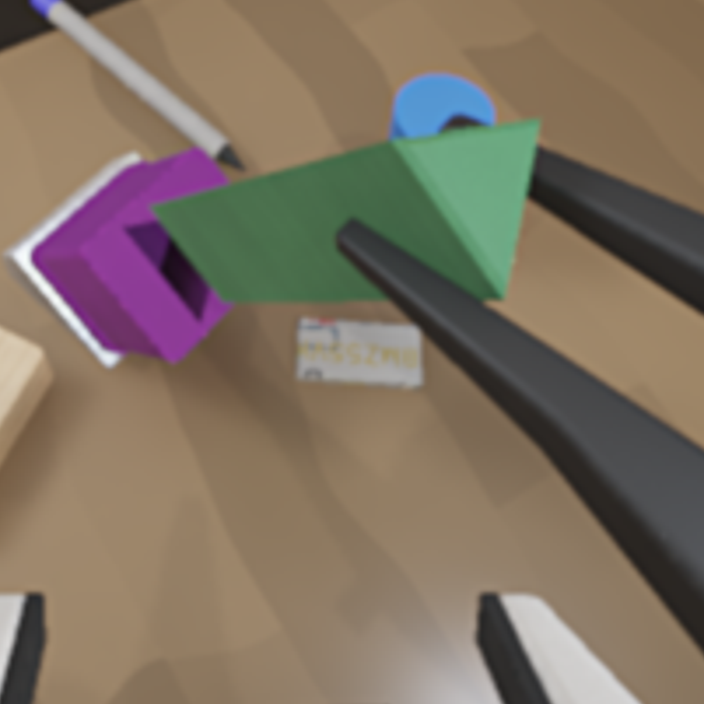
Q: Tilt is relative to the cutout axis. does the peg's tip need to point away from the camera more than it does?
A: yes

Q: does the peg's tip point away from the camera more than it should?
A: no

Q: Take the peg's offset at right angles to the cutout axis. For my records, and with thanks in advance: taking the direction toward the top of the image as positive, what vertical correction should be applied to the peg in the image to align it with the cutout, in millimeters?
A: -4.7 mm

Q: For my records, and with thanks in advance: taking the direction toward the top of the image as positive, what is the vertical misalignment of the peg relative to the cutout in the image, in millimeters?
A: +4.7 mm

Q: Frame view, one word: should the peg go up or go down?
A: down
